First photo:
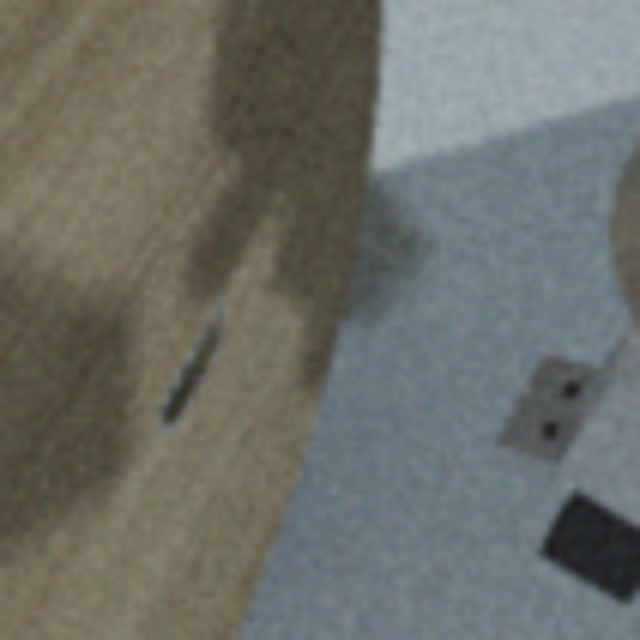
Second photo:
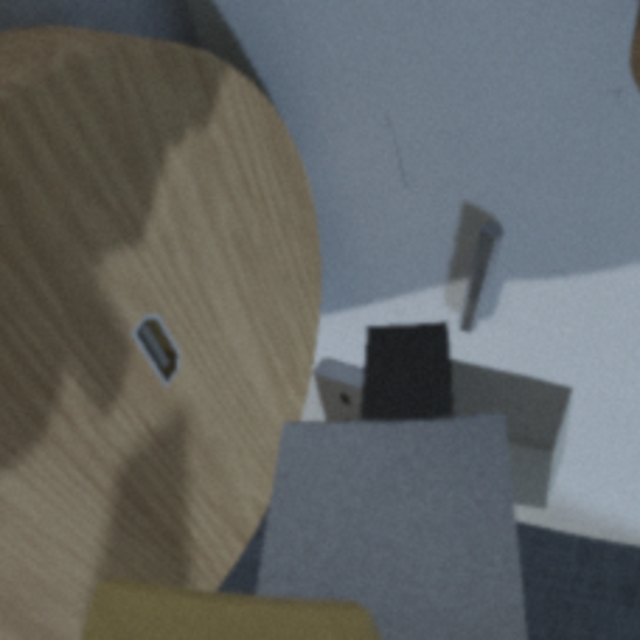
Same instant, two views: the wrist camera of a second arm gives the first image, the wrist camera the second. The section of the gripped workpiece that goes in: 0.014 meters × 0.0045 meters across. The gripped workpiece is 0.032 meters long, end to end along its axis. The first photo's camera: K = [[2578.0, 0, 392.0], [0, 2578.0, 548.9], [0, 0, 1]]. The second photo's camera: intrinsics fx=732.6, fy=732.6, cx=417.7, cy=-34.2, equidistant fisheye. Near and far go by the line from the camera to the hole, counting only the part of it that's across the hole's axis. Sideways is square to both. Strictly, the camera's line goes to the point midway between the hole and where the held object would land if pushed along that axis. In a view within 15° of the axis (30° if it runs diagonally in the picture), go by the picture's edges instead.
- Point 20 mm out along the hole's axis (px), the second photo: (262, 387)
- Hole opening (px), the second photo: (159, 347)
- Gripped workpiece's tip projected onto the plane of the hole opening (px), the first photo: (218, 328)
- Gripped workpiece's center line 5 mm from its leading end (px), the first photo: (566, 428)
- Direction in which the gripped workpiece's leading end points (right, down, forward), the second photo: [-0.93, -0.08, 0.36]
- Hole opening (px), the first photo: (193, 372)
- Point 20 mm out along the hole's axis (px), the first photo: (379, 426)
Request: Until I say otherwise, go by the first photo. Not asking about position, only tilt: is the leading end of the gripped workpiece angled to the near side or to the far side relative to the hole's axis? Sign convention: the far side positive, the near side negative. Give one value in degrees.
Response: +1
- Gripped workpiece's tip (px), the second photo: (326, 390)
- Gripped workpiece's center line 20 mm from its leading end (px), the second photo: (466, 430)
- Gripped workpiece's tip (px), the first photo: (518, 414)
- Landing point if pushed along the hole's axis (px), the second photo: (145, 324)
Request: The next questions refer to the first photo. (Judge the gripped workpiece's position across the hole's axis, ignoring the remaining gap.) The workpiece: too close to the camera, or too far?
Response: Too far
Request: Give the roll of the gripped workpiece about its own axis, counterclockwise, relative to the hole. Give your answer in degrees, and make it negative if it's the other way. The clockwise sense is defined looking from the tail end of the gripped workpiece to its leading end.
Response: -6
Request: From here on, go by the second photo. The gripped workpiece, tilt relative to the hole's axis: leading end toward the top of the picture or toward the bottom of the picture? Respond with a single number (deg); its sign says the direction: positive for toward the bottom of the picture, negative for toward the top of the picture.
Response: -1
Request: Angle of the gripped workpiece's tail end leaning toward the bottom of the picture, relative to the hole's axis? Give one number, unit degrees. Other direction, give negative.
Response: +1
